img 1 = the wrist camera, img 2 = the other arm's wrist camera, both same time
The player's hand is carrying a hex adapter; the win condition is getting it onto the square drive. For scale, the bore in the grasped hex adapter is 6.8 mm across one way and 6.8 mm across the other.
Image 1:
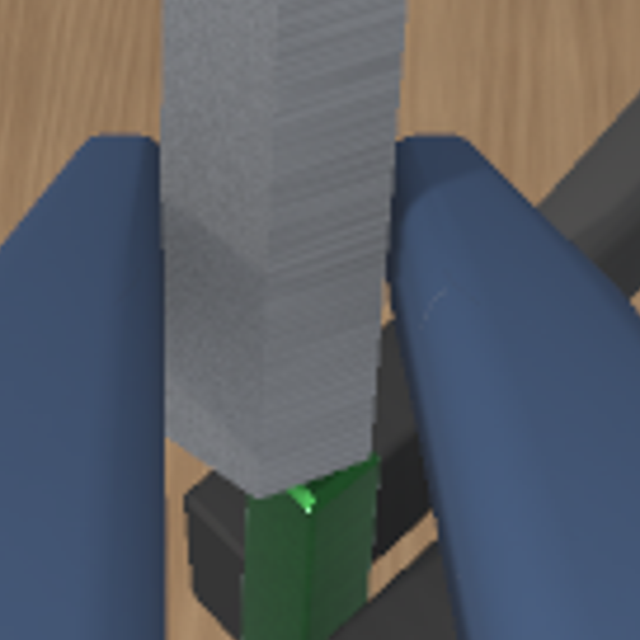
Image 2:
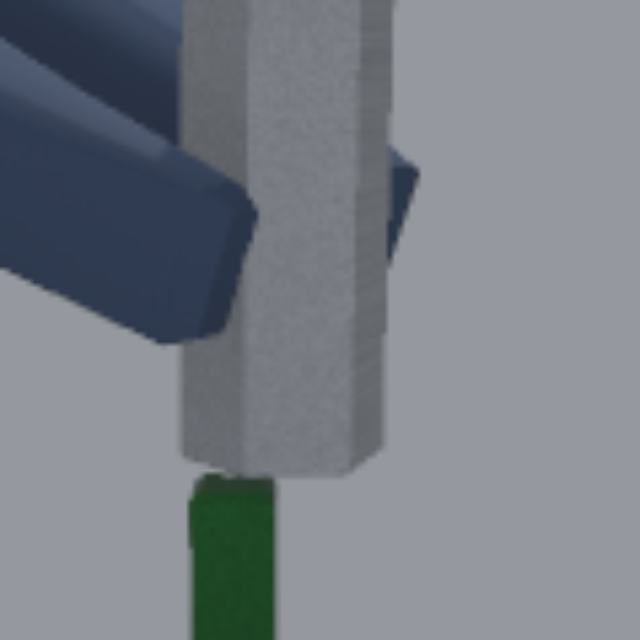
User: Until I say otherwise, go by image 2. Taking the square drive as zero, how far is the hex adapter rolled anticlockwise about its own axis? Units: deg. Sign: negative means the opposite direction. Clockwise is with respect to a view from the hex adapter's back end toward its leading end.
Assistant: -19
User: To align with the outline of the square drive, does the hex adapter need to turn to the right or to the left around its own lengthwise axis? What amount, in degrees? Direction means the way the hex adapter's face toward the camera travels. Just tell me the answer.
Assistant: 19° right
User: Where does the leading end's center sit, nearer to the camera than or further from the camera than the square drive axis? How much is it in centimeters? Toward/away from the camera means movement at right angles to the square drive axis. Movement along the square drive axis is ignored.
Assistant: 0.05 cm further
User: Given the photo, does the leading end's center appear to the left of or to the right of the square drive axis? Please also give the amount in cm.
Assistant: 0.36 cm right
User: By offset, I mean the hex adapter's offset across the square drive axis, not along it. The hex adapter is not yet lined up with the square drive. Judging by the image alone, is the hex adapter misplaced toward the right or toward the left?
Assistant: Toward the right
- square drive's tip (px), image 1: (314, 447)
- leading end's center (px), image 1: (270, 396)
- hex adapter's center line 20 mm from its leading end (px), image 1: (279, 187)
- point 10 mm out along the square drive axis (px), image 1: (320, 347)
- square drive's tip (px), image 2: (234, 483)
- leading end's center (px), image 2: (282, 454)
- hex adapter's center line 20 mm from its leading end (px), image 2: (285, 188)
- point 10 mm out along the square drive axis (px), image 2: (234, 351)
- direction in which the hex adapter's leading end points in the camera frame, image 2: [-0.03, 0.97, 0.22]
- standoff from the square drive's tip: 0.21 cm
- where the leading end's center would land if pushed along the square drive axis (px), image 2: (281, 481)
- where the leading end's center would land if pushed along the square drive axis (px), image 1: (269, 416)
